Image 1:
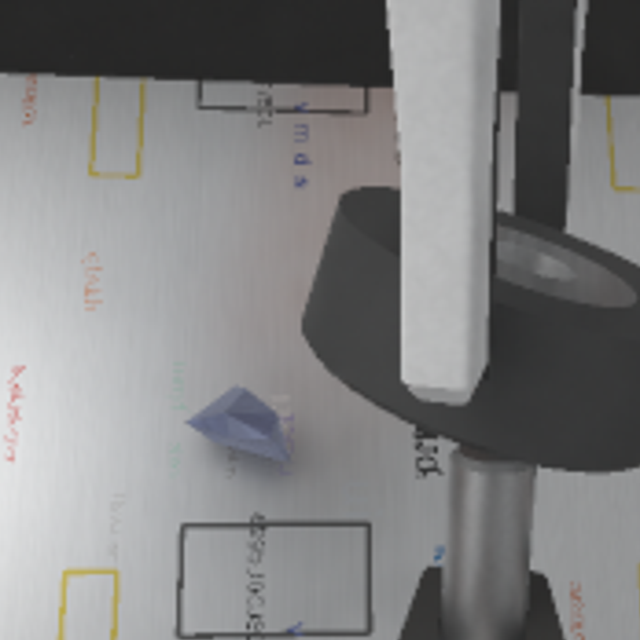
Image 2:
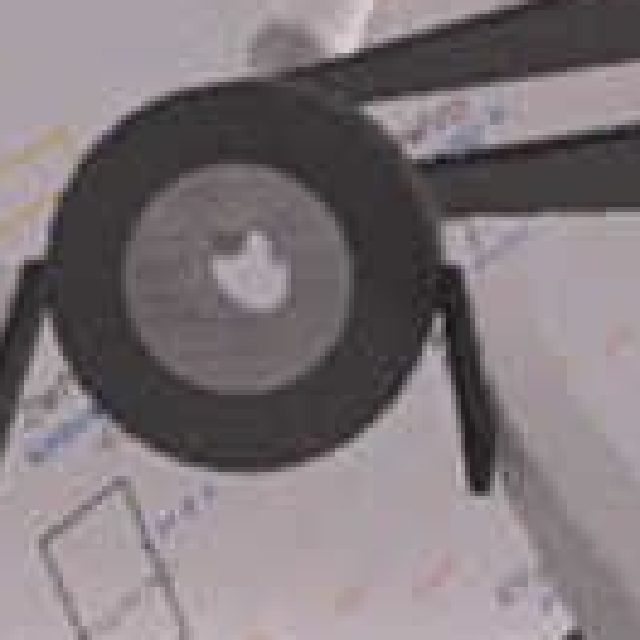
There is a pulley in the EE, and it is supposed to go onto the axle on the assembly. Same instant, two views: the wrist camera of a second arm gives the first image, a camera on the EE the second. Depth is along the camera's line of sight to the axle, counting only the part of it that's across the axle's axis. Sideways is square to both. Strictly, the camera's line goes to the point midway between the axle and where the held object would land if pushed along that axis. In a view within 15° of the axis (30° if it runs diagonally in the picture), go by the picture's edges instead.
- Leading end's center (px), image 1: (484, 382)
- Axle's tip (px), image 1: (493, 450)
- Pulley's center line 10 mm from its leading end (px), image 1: (521, 280)
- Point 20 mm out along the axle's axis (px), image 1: (505, 245)
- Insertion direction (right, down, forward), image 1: [-0.05, 0.96, 0.26]
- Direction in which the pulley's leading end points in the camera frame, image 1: [-0.32, 0.90, 0.29]
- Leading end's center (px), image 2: (259, 261)
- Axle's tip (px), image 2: (219, 221)
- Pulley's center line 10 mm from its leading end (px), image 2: (241, 276)
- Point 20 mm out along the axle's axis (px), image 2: (177, 307)
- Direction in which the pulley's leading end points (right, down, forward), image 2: [0.16, -0.10, 0.98]
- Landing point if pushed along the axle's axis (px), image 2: (273, 227)
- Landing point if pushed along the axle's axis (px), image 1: (479, 469)
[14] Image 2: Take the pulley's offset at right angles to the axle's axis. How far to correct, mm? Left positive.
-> 5.1 mm
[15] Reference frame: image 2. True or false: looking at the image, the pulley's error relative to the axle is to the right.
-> True
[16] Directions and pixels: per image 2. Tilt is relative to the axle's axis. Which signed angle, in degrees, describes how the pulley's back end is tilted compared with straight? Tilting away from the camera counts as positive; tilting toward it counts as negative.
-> -15°
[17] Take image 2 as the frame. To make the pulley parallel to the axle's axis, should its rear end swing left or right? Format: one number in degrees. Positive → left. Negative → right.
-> -6
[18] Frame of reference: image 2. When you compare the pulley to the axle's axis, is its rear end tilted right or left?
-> Left
